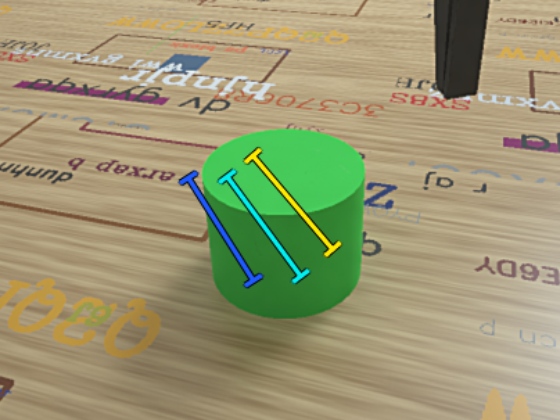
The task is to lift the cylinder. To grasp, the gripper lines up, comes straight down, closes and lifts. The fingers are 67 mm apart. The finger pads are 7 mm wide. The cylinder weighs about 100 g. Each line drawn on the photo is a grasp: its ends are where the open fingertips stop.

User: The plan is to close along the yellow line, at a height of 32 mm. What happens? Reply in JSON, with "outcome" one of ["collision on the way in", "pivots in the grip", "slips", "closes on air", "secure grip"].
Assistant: {"outcome": "secure grip"}
